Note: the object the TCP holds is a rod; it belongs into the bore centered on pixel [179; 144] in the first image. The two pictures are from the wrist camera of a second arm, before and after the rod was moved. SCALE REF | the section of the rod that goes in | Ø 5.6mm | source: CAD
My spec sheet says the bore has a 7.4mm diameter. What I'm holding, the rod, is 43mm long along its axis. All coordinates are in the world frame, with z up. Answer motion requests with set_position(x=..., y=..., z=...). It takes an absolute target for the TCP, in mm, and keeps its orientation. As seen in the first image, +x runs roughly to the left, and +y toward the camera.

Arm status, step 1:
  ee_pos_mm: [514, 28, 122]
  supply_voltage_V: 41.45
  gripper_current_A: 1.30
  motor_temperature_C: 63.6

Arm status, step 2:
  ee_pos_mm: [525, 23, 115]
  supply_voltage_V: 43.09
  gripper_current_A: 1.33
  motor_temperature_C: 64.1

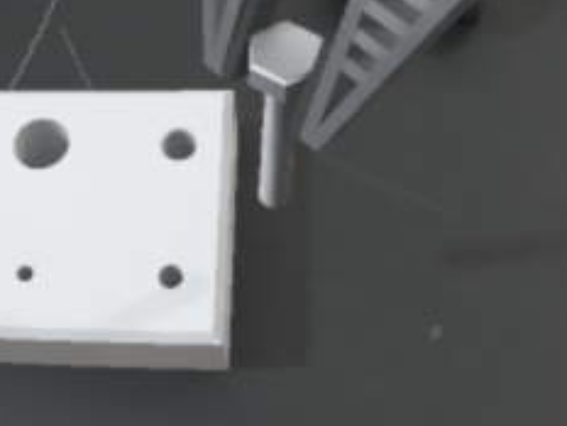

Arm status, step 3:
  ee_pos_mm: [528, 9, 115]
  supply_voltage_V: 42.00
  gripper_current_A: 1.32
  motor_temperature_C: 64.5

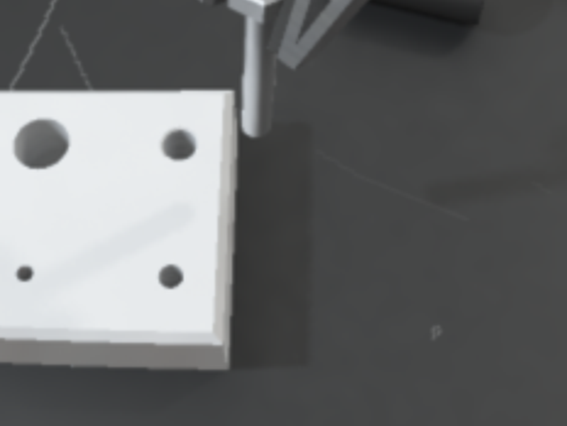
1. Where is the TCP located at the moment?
[528, 9, 115]

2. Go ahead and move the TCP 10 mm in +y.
set_position(x=528, y=19, z=115)

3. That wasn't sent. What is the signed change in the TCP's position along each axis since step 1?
[14, -19, -7]
